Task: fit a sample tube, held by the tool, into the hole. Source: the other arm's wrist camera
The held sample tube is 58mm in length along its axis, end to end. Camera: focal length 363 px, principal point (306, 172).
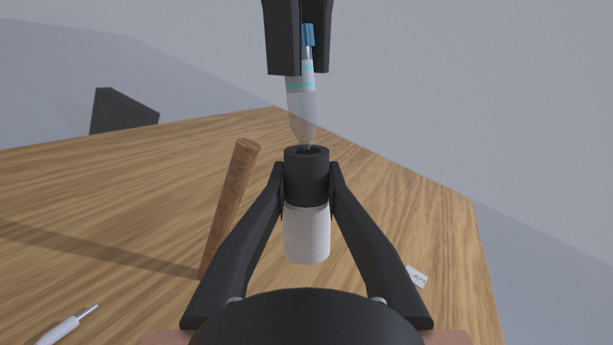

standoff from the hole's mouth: 1 mm
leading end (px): (306, 149)
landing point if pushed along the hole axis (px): (306, 151)
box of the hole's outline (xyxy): [291, 146, 321, 154]
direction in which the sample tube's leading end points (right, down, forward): [0.10, 0.96, 0.28]
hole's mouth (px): (306, 150)
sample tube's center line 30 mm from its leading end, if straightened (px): (306, 88)
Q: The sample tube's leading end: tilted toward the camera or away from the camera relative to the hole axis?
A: toward
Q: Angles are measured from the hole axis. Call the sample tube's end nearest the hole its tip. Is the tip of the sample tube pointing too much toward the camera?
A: Yes
